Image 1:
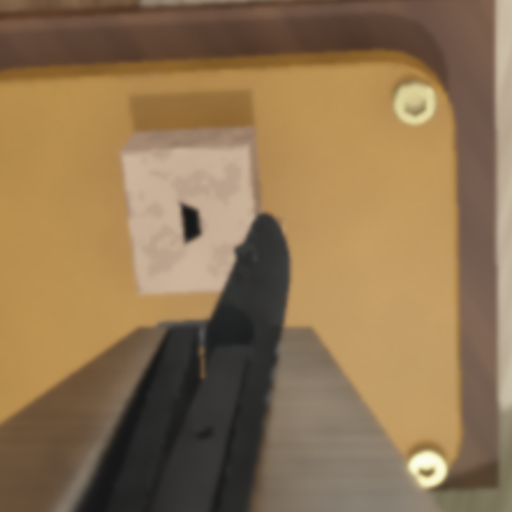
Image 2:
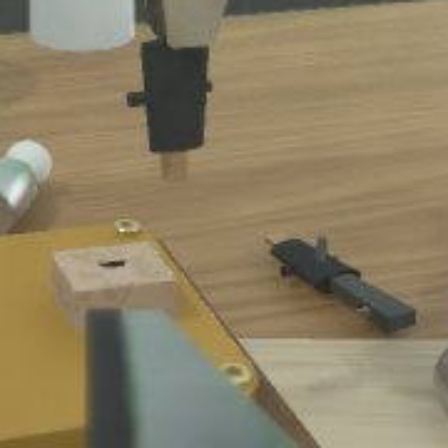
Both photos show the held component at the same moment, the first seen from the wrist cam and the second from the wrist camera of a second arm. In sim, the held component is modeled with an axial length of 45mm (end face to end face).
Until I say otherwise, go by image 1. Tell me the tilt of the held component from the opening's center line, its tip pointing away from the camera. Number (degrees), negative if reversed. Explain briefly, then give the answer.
If it were straight, the held component would be seen about 24° from end-on
It's seen about 26° from end-on
Its tail end leans 26 - 24 = 2° away from the camera, so its tip points towards the camera
So: -2
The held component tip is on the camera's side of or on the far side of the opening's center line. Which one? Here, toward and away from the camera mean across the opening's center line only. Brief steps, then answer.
Image 1: tip at (276,233), opening at (191,223)
Image 2: tip at (177,180), opening at (113,264)
Let g be the gap along the axis, d the offset away from image 1's camera, and s the offset to the right in image 1
s ≈ 9.6 mm
In image 1 it looks -2.3 mm out along the axis: 0.42 g + 0.9 d - 0.09 s = -2.3
In image 2 it looks 14.6 mm out along the axis: 0.89 g + 0.04 d - 0.45 s = 14.6
Solving: g = 21.8 mm, d = -11.8 mm
So: Camera's side
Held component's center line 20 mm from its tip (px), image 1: (247,340)
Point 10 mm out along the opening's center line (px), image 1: (176,256)
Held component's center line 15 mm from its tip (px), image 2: (175,98)
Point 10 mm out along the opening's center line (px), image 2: (113,215)
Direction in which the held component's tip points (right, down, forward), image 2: [0.03, 0.97, 0.23]
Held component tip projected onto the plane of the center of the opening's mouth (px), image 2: (173,292)
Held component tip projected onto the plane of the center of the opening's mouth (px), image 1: (290,164)
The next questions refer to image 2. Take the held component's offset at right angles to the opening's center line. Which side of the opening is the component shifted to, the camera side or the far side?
The camera side, 10.2 mm.
